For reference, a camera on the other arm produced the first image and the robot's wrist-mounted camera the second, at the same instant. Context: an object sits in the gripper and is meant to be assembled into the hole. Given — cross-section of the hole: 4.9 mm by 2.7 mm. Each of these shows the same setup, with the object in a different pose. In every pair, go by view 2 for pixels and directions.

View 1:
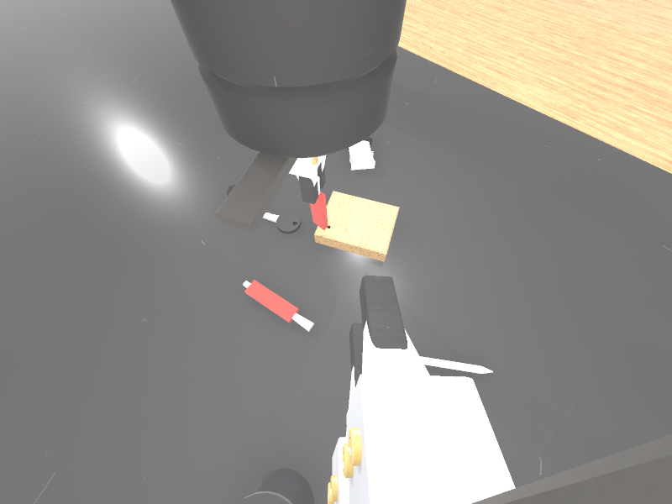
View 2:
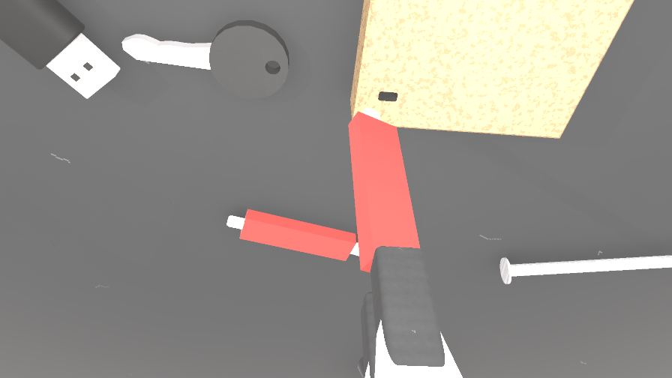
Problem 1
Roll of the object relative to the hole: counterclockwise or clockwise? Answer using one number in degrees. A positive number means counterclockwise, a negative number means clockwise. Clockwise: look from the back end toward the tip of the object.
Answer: -23
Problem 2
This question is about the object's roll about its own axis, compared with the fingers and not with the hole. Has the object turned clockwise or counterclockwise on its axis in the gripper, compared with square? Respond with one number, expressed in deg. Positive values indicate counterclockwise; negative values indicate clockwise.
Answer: -22
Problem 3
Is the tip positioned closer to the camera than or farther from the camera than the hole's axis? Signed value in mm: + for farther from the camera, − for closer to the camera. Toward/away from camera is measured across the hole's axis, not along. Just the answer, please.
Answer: 2
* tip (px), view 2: (370, 111)
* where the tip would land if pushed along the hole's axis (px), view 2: (370, 107)

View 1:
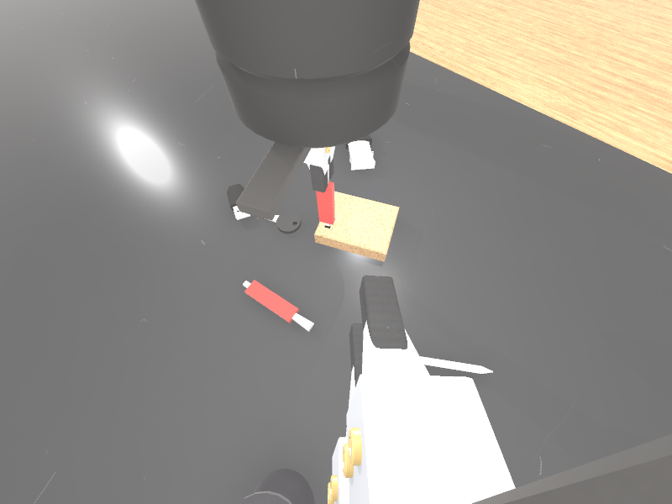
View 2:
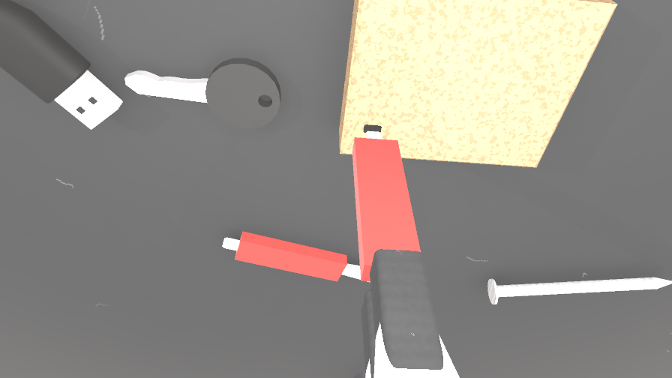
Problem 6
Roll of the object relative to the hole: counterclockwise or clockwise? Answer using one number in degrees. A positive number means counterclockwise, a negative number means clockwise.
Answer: 0
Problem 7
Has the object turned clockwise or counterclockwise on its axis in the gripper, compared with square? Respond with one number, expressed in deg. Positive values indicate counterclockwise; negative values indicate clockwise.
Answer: 0
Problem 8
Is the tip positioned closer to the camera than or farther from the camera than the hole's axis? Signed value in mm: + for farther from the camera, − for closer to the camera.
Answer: 0
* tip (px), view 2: (373, 133)
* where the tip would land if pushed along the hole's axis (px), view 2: (372, 129)
